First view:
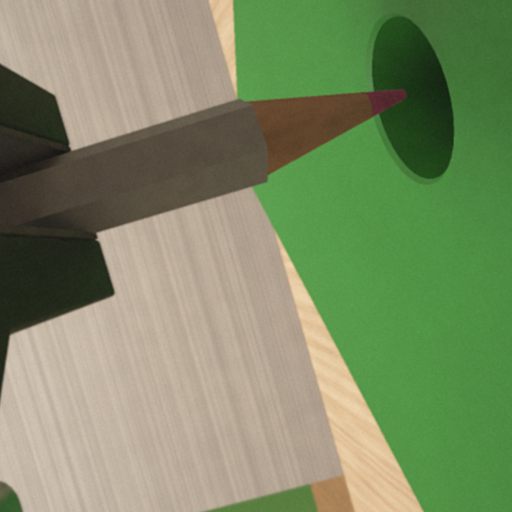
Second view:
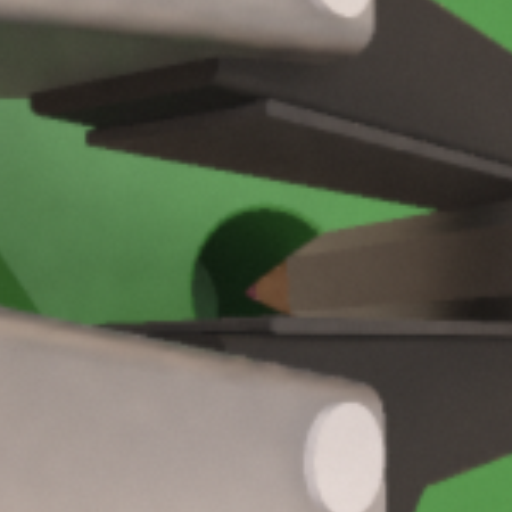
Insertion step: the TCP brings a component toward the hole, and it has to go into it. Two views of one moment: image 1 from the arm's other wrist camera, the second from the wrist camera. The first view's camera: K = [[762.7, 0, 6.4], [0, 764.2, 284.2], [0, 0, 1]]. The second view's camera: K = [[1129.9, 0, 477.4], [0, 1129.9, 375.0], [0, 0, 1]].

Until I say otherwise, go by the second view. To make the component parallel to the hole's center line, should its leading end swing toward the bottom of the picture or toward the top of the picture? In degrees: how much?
0 degrees
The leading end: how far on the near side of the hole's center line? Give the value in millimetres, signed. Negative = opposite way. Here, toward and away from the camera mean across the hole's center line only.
3
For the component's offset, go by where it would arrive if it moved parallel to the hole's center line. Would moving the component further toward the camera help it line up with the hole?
No
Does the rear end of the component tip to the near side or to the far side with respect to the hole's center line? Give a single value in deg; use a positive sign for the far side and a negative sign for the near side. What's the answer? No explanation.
0
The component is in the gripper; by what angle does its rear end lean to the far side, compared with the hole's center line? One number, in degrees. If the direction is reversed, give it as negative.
0
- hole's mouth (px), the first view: (405, 100)
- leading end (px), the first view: (404, 93)
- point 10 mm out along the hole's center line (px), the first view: (299, 133)
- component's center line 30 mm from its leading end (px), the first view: (84, 191)
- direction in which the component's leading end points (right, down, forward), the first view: [0.95, -0.28, -0.11]
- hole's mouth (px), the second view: (272, 292)
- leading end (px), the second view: (251, 292)
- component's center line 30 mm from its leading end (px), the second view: (446, 271)
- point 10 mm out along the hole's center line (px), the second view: (327, 285)
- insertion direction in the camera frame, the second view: [-0.61, 0.00, 0.80]
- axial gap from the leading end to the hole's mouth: 1 mm
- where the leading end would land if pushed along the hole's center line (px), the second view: (246, 293)
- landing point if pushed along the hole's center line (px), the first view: (416, 90)
